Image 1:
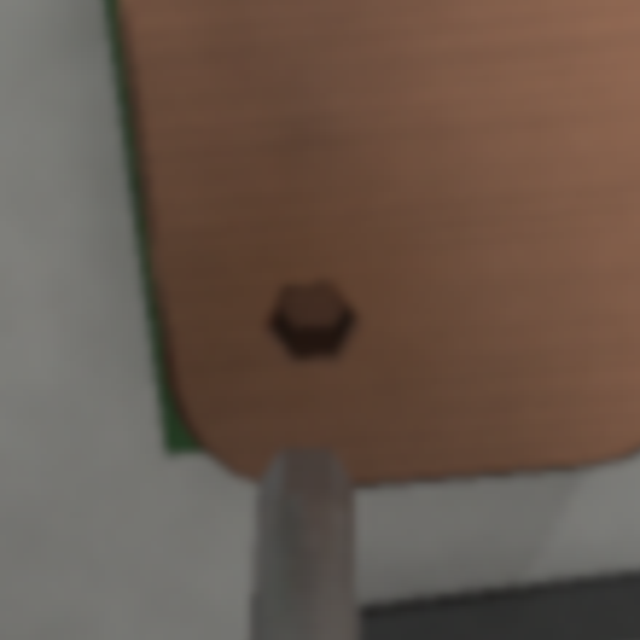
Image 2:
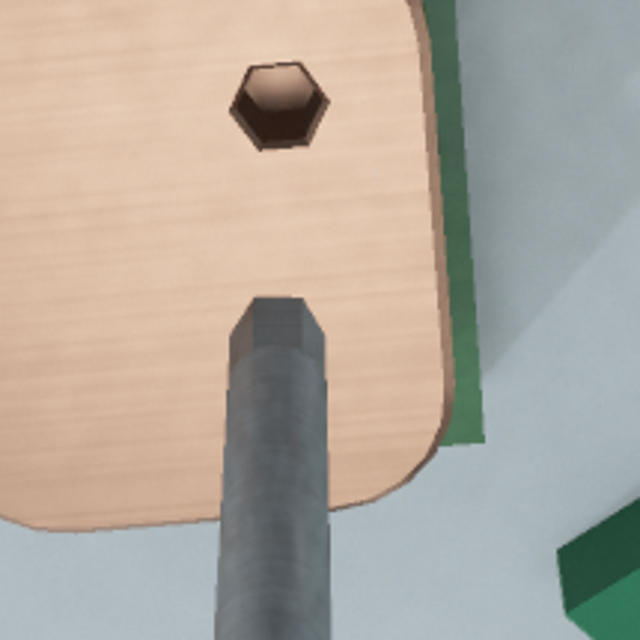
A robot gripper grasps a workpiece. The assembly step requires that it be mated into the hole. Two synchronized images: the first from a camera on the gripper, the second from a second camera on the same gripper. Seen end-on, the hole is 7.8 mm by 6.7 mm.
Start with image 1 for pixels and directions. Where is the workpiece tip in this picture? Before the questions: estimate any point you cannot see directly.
[306, 483]
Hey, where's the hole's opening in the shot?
[311, 326]
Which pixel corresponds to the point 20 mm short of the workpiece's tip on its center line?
[303, 601]
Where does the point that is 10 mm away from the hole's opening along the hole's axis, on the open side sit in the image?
[311, 369]
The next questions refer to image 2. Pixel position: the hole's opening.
[279, 106]
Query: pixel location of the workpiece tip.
[277, 332]
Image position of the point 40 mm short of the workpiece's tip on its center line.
[273, 600]
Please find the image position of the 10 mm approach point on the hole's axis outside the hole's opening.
[278, 145]
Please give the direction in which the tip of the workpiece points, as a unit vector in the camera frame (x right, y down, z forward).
[0.01, -0.51, 0.86]
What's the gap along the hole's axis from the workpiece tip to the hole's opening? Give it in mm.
41.2 mm
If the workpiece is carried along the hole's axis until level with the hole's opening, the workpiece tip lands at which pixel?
[281, 145]
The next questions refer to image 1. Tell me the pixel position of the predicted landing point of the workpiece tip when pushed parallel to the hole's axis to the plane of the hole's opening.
[309, 288]
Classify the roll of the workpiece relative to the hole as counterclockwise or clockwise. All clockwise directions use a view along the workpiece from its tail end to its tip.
clockwise
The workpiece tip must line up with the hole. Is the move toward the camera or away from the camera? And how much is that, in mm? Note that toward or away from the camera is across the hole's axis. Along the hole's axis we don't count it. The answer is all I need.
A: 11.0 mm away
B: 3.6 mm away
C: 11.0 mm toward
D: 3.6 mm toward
B
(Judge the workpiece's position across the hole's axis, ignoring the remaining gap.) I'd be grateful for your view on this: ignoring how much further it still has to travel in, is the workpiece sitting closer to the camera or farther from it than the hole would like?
closer
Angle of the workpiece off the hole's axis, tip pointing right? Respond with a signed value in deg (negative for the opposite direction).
0
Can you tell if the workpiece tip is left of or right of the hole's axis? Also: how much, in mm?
left, 0.2 mm
